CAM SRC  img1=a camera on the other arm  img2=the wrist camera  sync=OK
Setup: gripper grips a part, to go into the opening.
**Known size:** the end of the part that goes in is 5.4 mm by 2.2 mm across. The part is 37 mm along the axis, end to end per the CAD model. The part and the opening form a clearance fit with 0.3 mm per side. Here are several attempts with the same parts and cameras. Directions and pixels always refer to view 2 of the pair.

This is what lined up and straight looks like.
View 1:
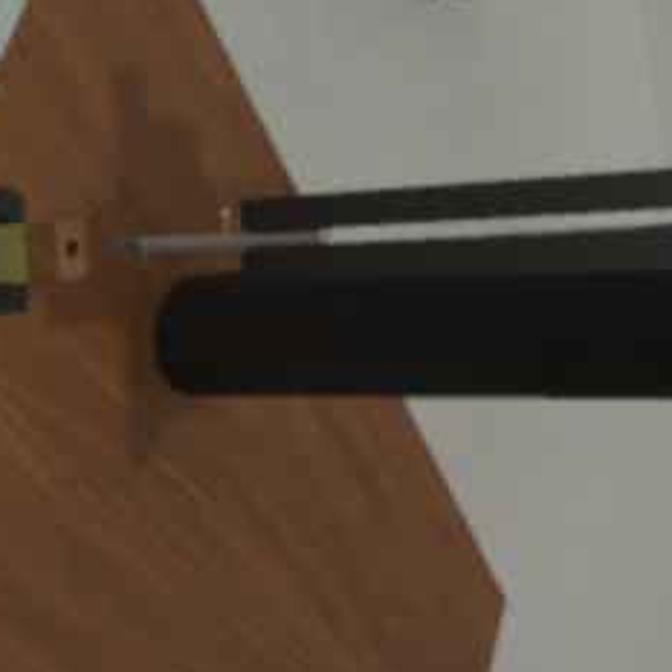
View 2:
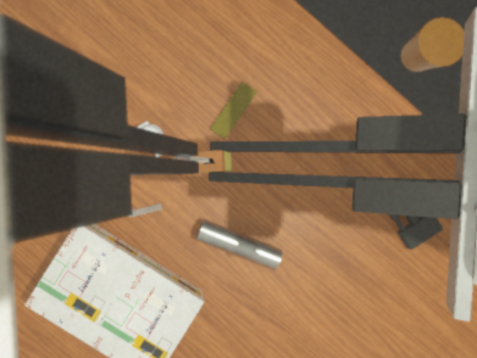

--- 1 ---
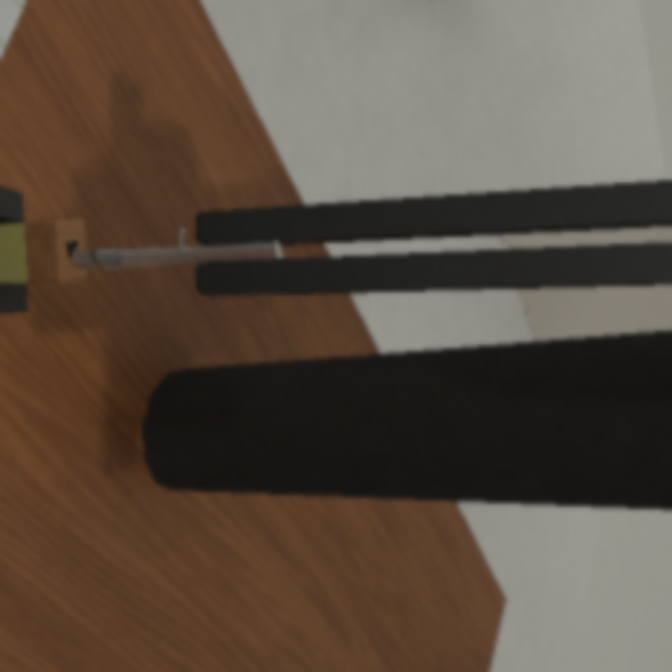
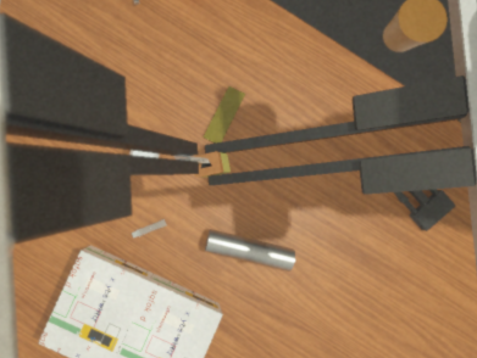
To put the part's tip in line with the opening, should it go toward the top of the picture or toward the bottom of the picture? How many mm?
2 mm down

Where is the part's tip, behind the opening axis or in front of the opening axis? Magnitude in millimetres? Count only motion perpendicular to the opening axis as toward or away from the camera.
1 mm behind

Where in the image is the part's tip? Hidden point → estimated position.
(204, 160)

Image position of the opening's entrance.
(206, 164)

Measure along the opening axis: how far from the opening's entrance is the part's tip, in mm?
1 mm
